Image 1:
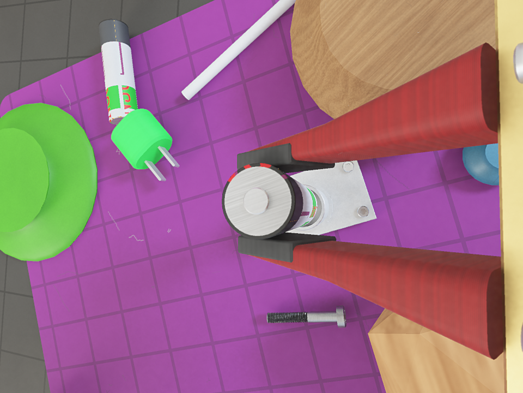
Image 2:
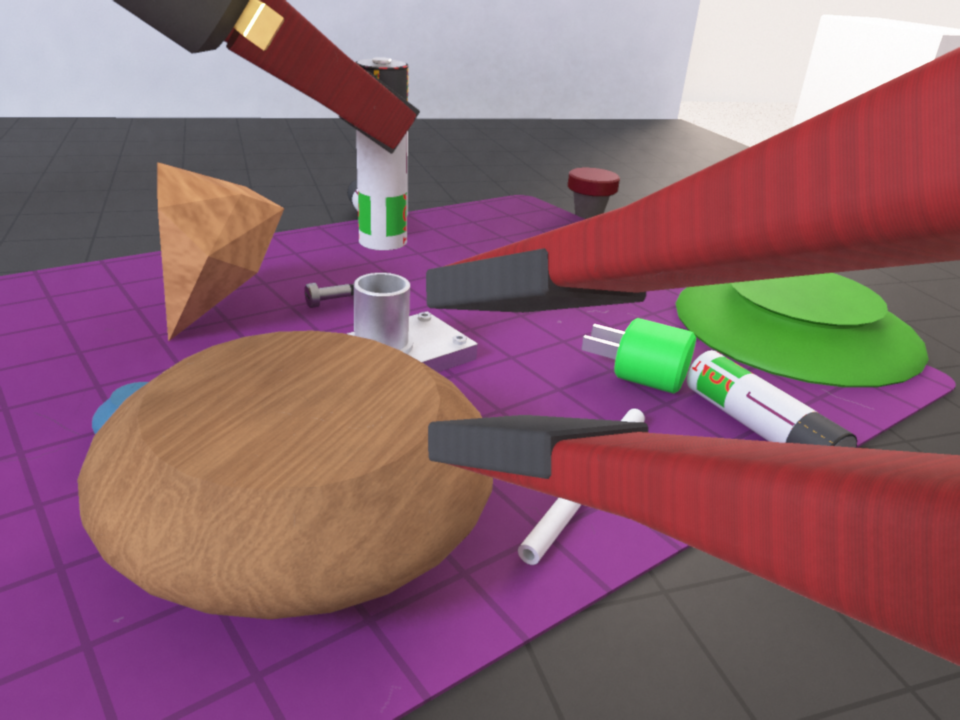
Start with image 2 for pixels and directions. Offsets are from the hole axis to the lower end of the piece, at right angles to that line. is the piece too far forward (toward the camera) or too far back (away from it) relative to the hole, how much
too far forward, 1 mm
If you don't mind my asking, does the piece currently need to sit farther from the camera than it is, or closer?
farther
